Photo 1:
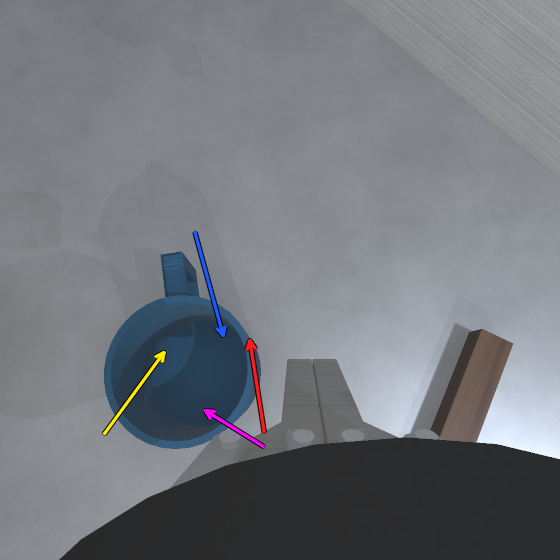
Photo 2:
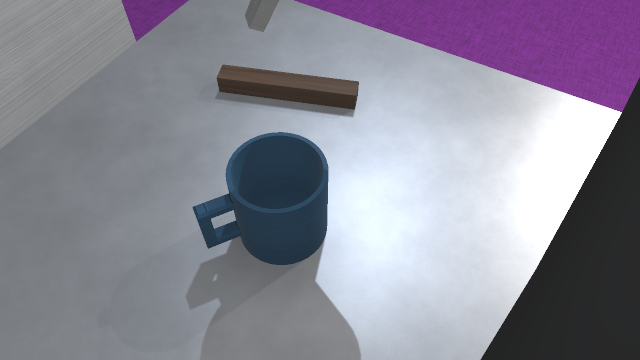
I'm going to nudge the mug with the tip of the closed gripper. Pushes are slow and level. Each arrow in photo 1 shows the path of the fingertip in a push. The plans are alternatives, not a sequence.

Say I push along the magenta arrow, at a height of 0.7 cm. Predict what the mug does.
It slides, and turns clockwise by about 20° (seen from above).

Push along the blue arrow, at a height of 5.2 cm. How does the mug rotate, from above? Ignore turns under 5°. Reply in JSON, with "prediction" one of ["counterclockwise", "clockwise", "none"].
{"prediction": "clockwise"}

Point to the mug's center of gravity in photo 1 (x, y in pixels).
(194, 360)
